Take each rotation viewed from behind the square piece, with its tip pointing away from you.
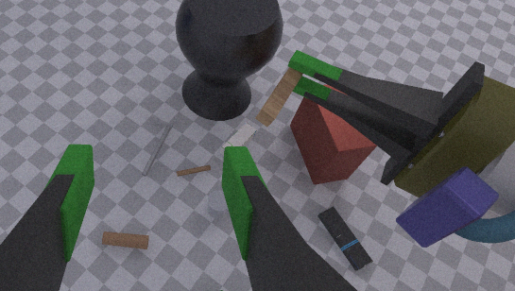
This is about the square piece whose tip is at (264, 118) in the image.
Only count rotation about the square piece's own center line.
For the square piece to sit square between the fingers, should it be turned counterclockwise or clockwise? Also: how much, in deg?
13 degrees clockwise
